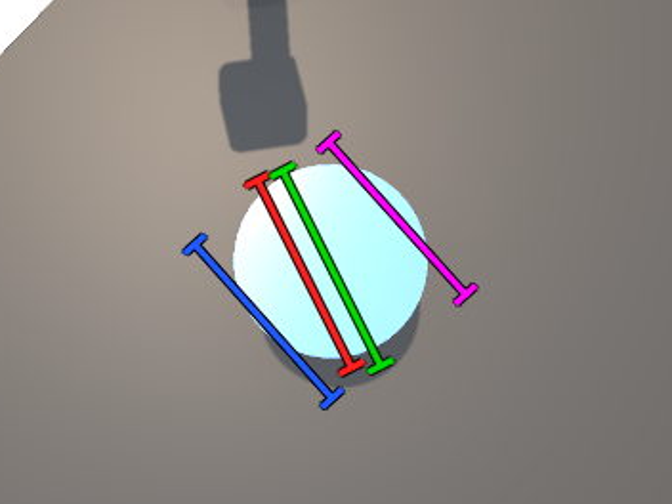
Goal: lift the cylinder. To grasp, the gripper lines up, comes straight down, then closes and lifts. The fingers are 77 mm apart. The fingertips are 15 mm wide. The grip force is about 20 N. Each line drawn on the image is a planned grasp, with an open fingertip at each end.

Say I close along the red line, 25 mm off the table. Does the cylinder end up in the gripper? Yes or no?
Yes
